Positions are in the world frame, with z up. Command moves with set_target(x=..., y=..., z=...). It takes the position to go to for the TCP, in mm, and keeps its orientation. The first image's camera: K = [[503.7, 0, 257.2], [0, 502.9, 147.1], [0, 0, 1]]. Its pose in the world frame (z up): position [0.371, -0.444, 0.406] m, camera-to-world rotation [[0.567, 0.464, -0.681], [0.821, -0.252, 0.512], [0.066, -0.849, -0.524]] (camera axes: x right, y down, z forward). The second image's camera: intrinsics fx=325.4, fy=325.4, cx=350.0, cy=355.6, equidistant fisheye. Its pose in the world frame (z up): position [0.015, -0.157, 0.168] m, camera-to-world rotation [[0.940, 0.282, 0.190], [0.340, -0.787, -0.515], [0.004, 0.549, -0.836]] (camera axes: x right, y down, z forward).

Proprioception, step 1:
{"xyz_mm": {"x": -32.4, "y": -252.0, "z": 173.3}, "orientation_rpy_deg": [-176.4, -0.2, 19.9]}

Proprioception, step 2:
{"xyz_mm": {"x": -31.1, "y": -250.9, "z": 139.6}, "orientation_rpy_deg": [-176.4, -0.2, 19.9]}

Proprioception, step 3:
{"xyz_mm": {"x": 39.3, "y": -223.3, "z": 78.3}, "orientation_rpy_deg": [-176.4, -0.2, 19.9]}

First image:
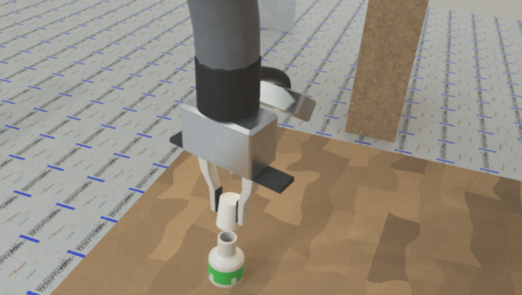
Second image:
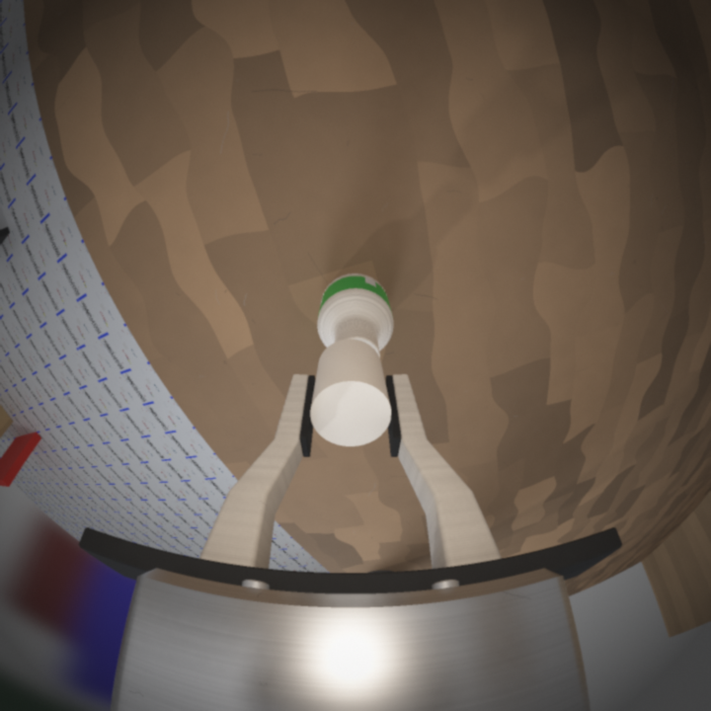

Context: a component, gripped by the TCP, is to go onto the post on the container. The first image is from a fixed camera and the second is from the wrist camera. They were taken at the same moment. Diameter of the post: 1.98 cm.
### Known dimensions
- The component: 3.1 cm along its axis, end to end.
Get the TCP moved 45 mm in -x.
set_target(x=-5.7, y=-223.3, z=78.3)

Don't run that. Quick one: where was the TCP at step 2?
{"x": -31.1, "y": -250.9, "z": 139.6}
